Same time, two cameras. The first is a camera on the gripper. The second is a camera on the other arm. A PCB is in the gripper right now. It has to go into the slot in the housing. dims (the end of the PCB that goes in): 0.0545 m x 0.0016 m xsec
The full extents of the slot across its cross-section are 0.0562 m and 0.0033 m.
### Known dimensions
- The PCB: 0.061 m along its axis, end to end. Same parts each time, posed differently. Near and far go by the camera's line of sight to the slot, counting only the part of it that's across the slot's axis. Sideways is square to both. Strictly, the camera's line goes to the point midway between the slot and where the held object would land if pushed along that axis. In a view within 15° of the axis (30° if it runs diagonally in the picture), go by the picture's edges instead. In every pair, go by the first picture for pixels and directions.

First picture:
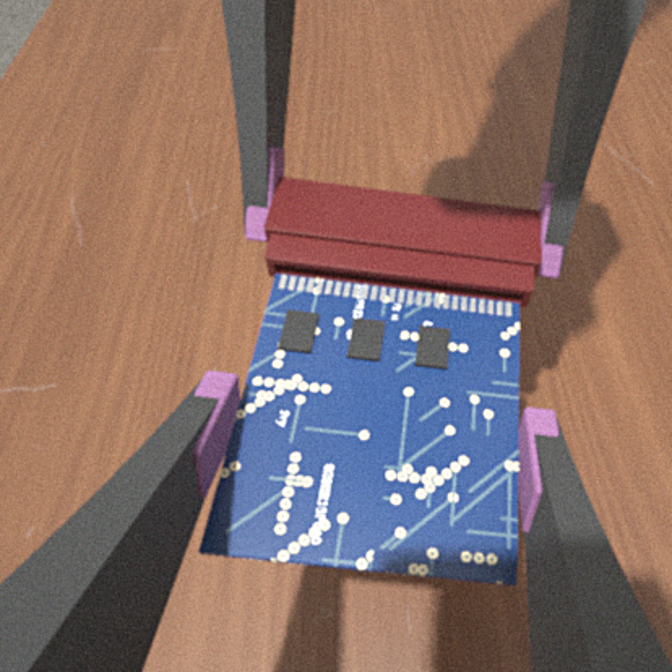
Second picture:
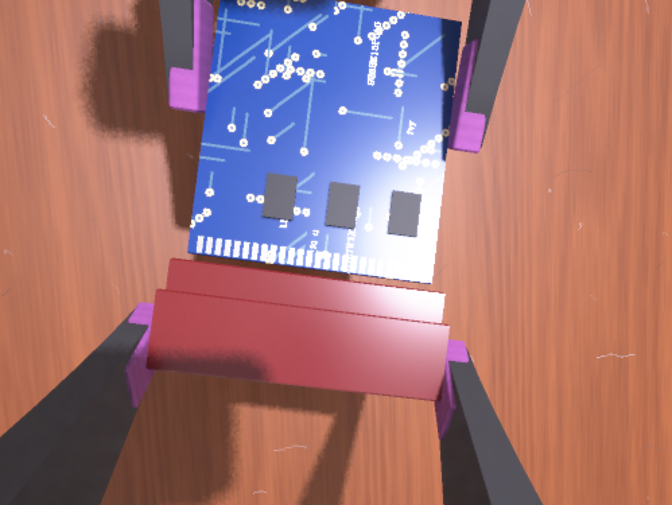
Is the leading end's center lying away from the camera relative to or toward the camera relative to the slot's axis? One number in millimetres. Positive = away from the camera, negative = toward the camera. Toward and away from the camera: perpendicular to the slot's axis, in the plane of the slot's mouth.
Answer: 0.0
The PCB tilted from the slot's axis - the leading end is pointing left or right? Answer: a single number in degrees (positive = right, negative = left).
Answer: 0.0
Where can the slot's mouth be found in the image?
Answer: [399, 284]
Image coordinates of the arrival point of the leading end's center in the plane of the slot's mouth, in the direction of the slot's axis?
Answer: [399, 284]
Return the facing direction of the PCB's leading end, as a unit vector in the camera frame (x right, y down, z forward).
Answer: [0.08, -0.85, 0.52]

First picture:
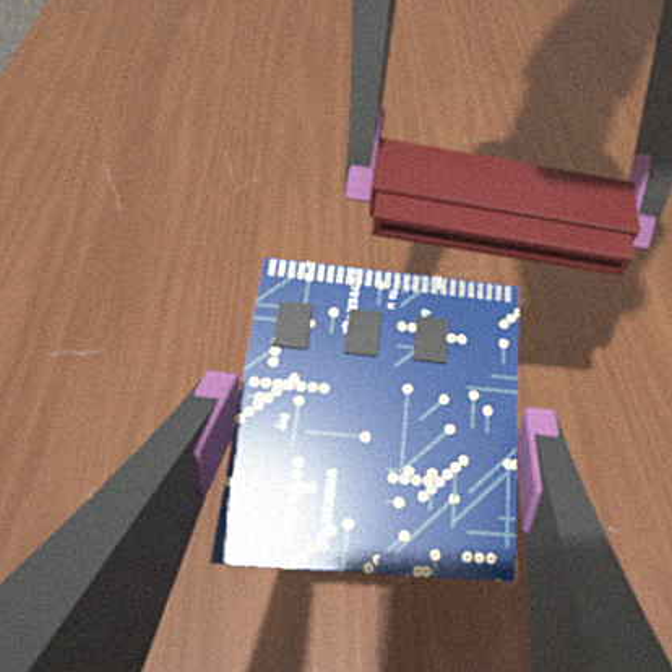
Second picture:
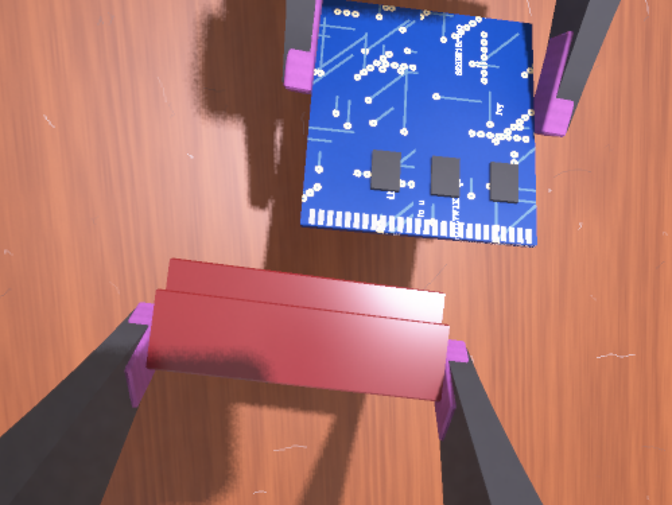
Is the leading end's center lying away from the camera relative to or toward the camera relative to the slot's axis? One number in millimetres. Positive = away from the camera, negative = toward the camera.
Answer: -2.3
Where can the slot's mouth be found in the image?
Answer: [502, 247]
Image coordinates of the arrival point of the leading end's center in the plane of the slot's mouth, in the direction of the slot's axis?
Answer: [400, 231]
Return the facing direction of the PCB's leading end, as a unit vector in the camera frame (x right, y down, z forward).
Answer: [0.06, -0.94, 0.34]

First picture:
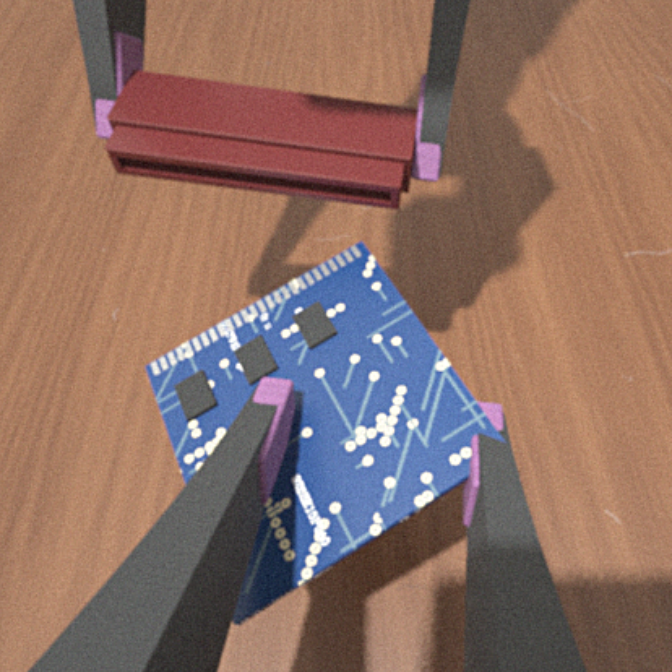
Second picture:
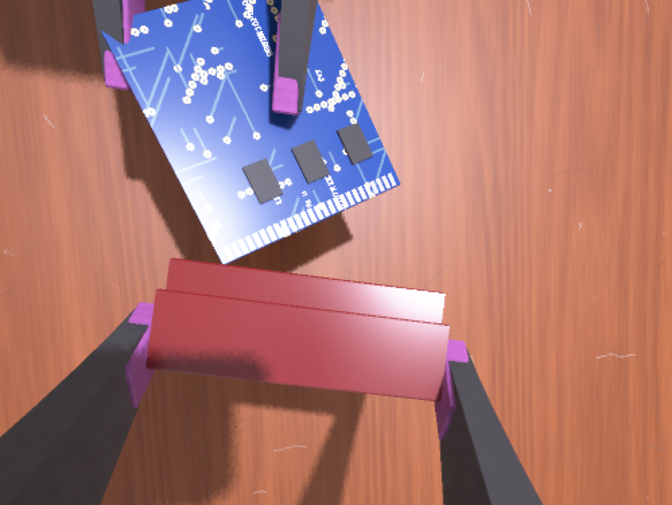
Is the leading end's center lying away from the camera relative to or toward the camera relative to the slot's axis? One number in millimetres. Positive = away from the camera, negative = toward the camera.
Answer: +18.9
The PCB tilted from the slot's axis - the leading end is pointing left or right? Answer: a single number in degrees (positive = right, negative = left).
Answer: -28.2
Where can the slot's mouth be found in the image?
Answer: [256, 180]
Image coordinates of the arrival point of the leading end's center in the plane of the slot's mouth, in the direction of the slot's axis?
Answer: [273, 247]
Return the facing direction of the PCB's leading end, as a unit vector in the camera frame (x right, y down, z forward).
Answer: [-0.49, -0.70, 0.51]

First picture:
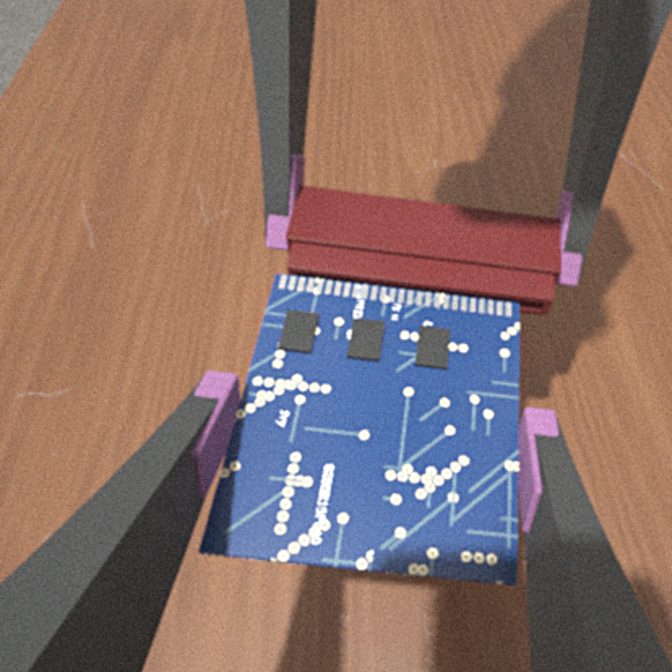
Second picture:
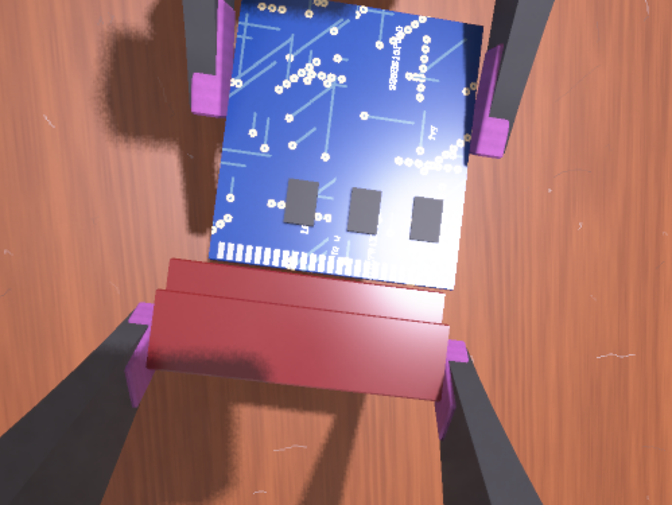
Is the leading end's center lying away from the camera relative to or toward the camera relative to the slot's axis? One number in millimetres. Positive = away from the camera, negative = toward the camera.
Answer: -0.9
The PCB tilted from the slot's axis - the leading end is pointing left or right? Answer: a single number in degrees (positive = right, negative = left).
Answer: 0.0
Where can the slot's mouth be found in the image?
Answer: [420, 292]
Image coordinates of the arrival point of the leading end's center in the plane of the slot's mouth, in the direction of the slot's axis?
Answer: [399, 287]
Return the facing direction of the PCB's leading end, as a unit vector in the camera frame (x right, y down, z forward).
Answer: [0.08, -0.85, 0.52]
